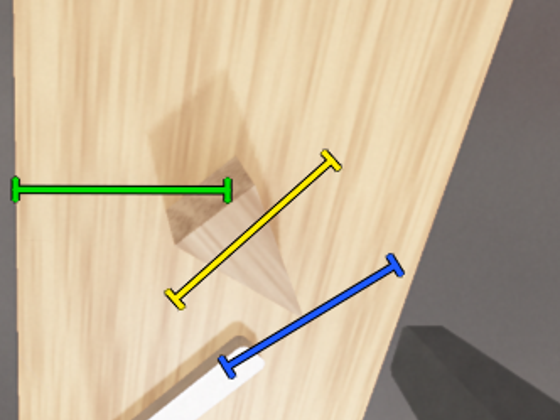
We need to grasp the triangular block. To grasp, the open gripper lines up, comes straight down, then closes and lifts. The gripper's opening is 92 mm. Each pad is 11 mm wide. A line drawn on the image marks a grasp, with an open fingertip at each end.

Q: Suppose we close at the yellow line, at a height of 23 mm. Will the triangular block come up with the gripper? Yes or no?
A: Yes
